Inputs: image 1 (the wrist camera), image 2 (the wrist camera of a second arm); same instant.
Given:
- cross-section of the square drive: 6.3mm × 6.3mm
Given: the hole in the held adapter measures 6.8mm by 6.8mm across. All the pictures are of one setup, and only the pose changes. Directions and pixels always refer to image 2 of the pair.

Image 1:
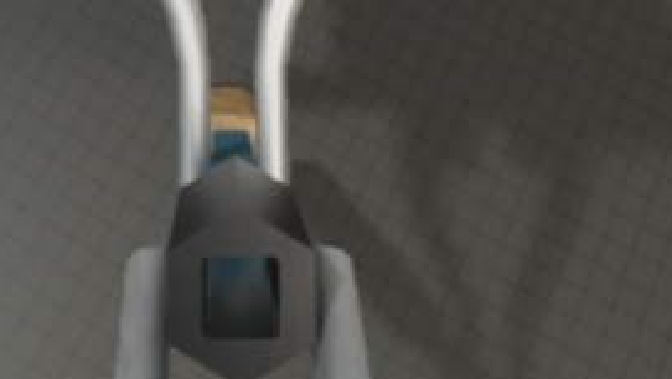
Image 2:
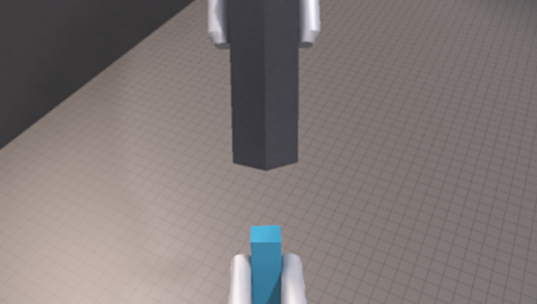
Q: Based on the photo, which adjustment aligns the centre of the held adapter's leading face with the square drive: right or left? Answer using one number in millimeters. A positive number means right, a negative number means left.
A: 0
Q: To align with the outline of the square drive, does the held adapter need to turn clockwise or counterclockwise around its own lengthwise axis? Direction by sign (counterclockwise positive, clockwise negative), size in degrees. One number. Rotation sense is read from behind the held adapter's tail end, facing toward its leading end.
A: 0.0
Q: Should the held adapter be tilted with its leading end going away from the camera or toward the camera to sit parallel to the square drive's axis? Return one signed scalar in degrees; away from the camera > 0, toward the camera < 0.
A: 0.0
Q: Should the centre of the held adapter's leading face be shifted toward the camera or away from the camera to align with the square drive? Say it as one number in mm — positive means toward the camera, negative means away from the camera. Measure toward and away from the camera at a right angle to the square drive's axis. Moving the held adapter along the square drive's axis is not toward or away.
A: 0
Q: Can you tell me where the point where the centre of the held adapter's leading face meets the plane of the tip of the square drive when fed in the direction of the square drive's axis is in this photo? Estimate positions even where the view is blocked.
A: [265, 233]

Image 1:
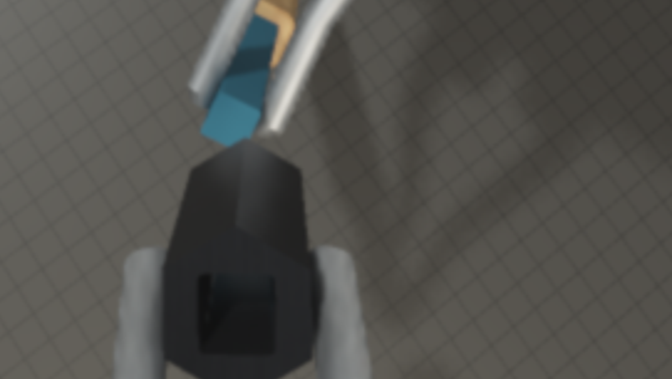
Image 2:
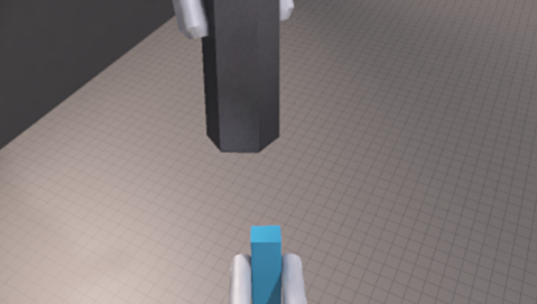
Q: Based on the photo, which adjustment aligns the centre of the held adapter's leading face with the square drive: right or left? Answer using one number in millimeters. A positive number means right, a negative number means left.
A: 4
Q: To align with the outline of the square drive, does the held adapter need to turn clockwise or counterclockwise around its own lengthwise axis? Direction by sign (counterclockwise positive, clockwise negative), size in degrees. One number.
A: -25.8
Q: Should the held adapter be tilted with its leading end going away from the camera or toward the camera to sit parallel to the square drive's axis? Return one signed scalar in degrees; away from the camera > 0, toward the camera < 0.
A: -7.0
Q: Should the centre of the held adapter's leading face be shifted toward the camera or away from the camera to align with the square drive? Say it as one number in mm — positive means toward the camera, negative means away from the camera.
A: 1
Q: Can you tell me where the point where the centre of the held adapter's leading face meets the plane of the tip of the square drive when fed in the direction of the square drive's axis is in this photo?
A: [244, 232]

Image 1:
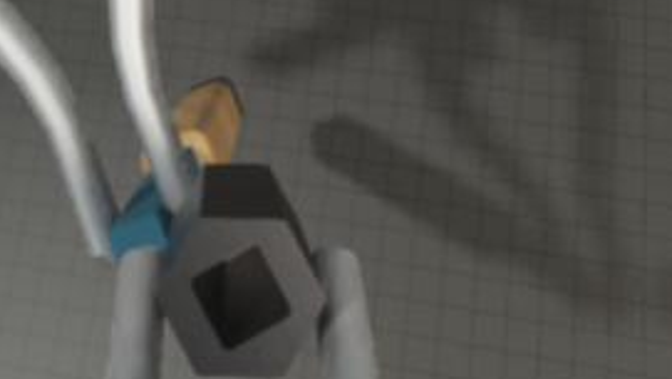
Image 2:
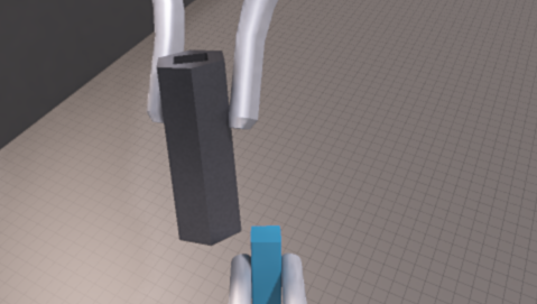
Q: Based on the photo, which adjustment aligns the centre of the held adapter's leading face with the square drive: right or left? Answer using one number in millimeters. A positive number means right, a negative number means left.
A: 12
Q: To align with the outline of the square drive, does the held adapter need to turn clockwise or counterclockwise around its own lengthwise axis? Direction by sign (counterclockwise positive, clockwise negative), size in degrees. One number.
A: -7.0
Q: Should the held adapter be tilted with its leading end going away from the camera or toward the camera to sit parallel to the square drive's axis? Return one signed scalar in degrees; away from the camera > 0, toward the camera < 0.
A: -0.7
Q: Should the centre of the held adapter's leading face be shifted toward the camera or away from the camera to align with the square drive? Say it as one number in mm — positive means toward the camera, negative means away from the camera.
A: 1
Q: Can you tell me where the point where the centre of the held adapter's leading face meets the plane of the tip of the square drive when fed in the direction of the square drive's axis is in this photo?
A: [210, 232]

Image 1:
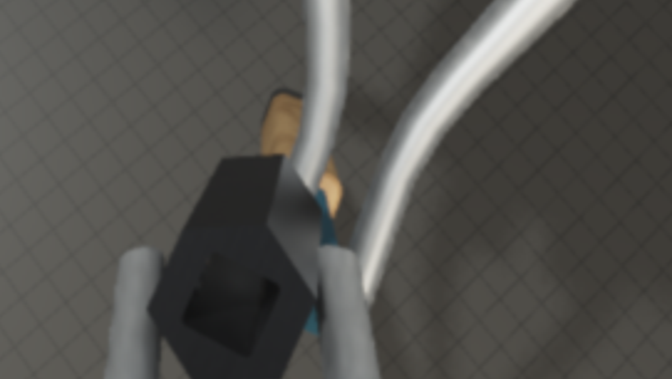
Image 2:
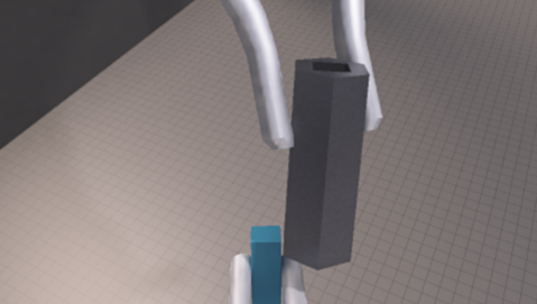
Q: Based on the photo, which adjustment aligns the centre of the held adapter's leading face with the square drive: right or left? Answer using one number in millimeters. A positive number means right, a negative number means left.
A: -10
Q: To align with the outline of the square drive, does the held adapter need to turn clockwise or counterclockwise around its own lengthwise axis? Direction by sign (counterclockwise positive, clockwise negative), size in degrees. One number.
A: 3.9
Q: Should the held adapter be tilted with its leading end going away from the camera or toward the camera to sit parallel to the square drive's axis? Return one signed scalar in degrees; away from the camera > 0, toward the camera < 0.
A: 0.4
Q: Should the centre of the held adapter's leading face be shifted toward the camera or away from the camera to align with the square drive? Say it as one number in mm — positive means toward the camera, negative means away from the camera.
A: -7
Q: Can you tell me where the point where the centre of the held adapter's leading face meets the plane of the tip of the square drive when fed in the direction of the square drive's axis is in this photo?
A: [315, 254]

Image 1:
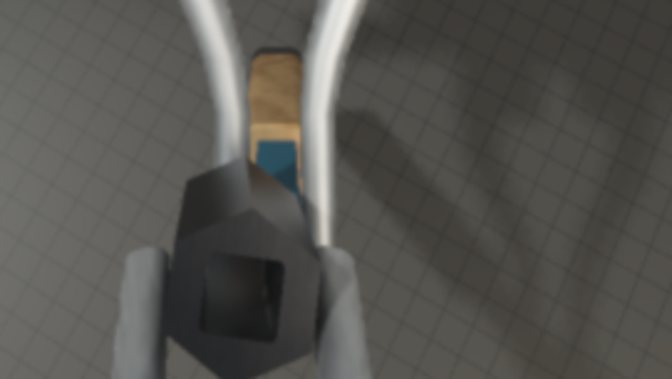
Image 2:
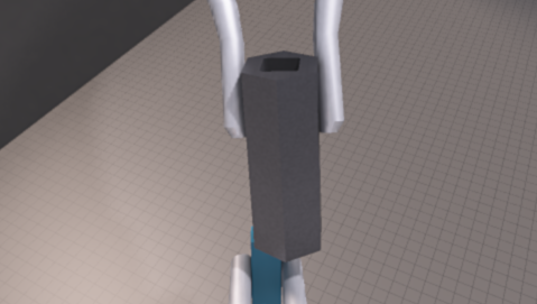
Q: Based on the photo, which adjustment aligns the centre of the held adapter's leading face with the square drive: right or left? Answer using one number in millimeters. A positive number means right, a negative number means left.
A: -5
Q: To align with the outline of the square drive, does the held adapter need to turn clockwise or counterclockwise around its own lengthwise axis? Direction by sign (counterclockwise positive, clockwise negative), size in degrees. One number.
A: 8.0
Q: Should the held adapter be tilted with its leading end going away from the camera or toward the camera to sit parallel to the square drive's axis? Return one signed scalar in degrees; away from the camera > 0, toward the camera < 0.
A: -6.2
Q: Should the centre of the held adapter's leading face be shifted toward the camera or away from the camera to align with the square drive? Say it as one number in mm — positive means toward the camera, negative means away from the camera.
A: -6
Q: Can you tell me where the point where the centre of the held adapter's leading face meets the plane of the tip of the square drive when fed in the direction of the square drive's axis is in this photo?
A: [288, 249]
